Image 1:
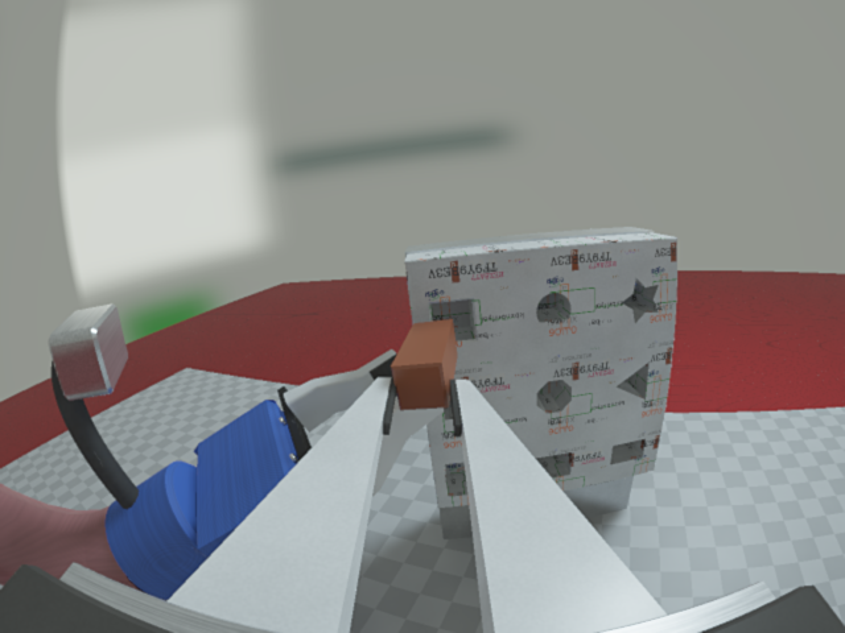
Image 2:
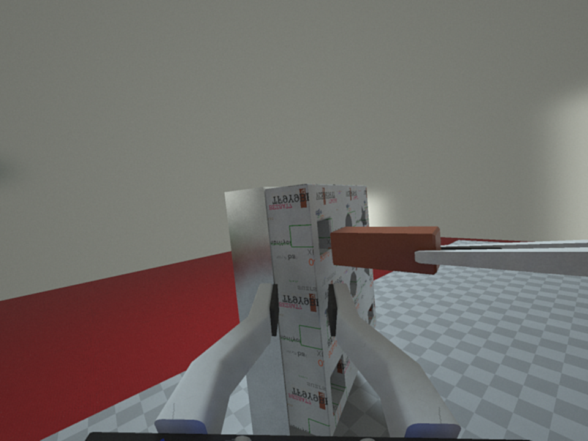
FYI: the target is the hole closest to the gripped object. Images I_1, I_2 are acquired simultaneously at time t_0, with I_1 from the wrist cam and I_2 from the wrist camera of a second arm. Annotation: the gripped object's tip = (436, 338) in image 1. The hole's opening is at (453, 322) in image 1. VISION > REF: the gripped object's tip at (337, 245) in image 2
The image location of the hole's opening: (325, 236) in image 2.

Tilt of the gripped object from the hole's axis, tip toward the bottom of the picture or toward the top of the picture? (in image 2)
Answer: up

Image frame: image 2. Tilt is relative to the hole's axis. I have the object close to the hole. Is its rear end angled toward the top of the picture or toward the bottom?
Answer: Bottom

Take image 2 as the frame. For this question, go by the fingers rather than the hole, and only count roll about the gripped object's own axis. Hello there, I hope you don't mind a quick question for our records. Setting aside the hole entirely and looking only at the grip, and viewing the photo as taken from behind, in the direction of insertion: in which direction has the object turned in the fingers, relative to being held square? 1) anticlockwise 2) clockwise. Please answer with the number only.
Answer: 1

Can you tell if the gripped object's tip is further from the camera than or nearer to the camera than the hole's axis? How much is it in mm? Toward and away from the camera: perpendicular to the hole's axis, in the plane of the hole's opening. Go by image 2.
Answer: nearer, 7.8 mm

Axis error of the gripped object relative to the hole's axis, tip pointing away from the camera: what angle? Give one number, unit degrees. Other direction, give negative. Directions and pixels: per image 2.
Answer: 8

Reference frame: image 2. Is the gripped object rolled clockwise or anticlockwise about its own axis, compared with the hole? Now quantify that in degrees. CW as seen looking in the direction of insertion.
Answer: anticlockwise, 2 degrees

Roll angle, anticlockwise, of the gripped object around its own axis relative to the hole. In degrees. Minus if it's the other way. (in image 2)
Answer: 2
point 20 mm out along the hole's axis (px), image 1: (455, 335)
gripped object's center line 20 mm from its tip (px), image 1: (430, 356)
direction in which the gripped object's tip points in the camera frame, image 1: [0.15, -0.30, 0.94]
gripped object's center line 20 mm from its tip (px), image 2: (373, 246)
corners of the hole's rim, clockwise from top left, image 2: (317, 221), (329, 217), (332, 248), (320, 256)
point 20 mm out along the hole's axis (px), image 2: (358, 235)
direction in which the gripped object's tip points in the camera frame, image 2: [-0.80, 0.02, 0.60]
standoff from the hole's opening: 10.3 mm
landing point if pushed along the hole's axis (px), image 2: (320, 244)
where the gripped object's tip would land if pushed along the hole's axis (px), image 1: (435, 331)
